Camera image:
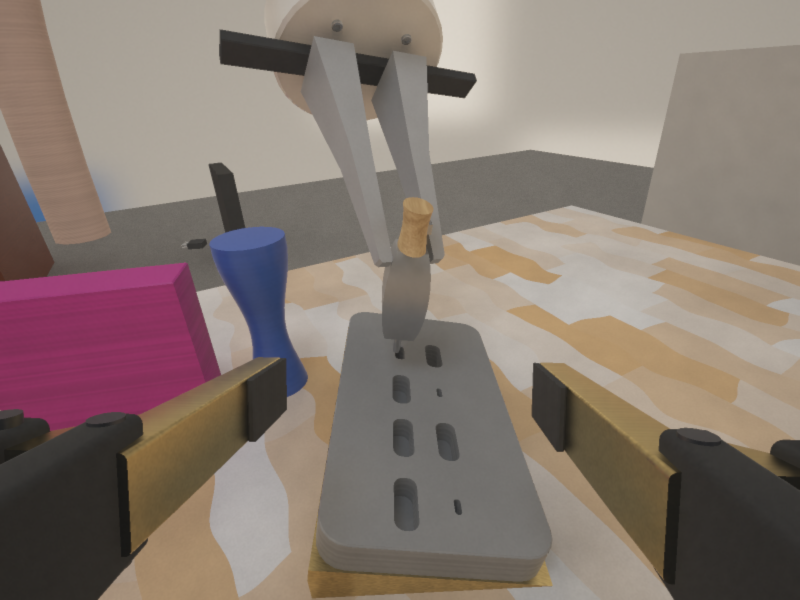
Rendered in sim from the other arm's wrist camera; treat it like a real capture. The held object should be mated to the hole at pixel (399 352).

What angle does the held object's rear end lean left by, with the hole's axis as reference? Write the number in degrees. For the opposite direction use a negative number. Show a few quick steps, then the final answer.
Tip at [395, 348]
50 mm back along its center line: [410, 250]
If it were straight, that would be at [412, 250]
The difference has a component of 1.6 px left
At about 2.36 px/mm, that's 1.6 / 2.36 = 0.7 mm
Its rear end leans asin(0.7 / 50) = 1° that way, so its tip points right
Final answer: 1
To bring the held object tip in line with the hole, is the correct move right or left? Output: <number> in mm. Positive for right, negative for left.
2.5
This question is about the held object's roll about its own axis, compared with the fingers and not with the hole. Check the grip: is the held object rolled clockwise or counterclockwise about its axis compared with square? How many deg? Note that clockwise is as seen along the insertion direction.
Clockwise, 23 degrees
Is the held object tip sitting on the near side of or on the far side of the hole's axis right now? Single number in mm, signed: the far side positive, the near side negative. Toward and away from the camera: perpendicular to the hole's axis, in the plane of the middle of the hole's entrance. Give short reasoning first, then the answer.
Tip at [395, 348], hole at [399, 352]
Gap along the axis ≈ 9.7 mm
Pushed straight in, it lands at [392, 364]
Its miss has a component of 13.4 px to the near side
Scale that way ≈ 1.15 px/mm
Offset = 13.4 / 1.15 = 11.7 mm
Final answer: -11.7
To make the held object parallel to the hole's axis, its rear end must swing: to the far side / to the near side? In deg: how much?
Far side, 1 degree
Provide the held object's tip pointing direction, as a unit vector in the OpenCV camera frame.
[-0.14, 0.88, 0.46]
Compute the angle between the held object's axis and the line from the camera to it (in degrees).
56 degrees
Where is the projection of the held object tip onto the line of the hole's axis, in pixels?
[402, 336]
